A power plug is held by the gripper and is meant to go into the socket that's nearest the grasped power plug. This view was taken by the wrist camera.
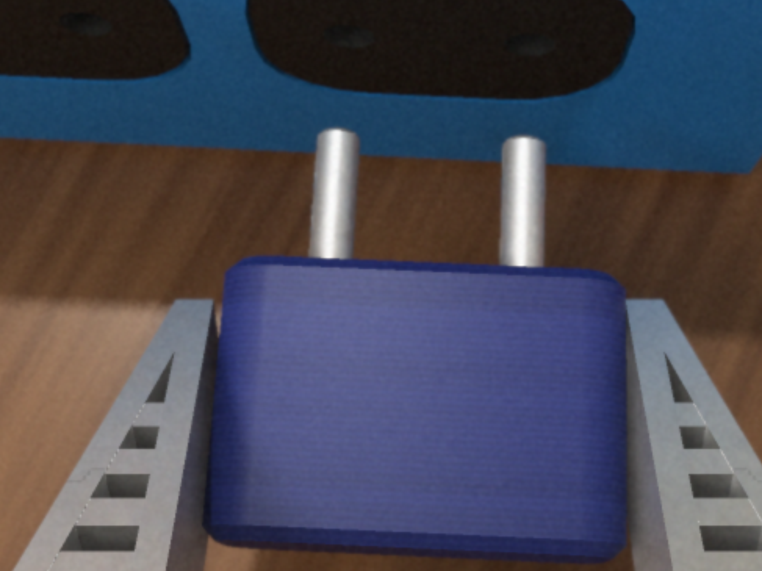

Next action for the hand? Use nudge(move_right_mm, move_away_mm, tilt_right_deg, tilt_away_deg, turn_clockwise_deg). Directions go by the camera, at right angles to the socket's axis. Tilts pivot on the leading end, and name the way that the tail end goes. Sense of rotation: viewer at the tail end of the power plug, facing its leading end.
nudge(0.3, 0.2, 0, 0, 0)
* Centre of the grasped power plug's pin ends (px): (431, 137)
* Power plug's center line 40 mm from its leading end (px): (414, 538)
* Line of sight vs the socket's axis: 65 deg
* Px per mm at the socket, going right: 9.5
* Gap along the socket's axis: 11.0 mm
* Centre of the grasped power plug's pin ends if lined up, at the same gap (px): (434, 138)
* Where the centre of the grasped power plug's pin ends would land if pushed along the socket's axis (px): (436, 39)
